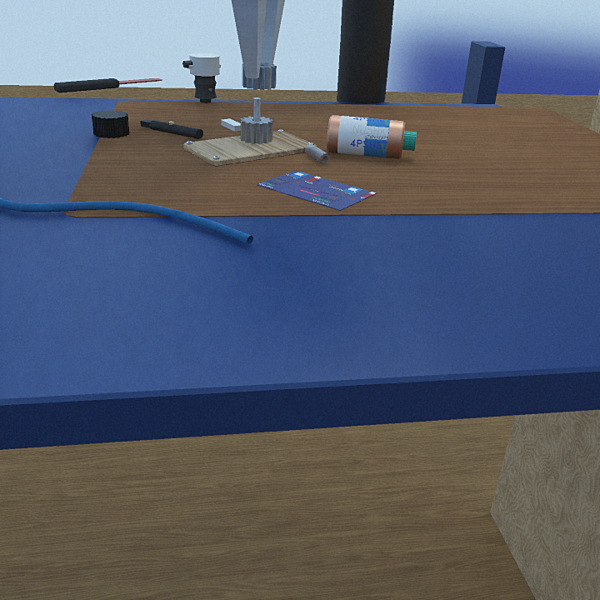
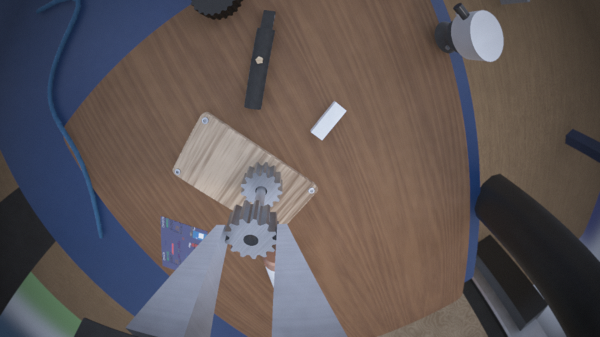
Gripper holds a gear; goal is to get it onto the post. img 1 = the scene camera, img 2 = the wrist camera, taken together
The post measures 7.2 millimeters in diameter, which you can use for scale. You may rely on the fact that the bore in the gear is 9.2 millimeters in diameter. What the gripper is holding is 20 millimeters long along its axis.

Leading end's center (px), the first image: (259, 86)
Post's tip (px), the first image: (257, 98)
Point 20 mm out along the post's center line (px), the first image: (257, 77)
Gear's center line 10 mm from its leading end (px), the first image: (259, 75)
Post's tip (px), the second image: (258, 206)
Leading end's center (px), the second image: (254, 220)
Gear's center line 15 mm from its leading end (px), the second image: (251, 235)
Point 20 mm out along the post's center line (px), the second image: (255, 224)
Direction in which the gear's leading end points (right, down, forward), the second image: [-0.06, -0.42, 0.90]
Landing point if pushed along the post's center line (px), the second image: (255, 210)
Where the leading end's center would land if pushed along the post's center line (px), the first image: (258, 99)

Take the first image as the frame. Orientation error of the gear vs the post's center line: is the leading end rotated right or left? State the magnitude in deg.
0 degrees

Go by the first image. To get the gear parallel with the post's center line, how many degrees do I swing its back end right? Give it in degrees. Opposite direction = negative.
0

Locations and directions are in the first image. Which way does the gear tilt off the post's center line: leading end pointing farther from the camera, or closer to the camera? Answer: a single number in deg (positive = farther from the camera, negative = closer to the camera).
0

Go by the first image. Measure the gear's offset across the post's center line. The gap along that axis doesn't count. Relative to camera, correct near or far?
Far

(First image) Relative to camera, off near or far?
Near
